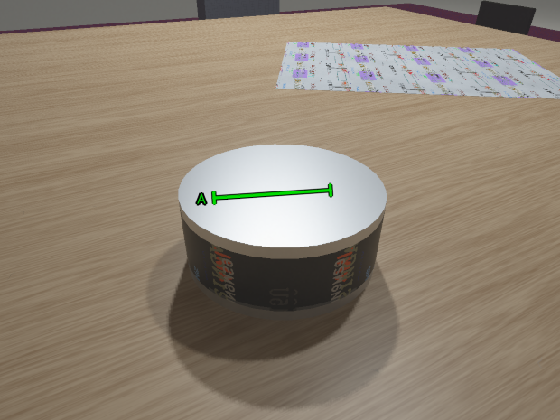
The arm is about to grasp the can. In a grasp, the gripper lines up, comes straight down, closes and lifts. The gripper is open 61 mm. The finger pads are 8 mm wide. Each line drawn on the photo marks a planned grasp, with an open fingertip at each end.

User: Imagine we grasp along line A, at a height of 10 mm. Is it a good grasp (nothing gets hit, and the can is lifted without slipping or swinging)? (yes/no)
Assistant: no
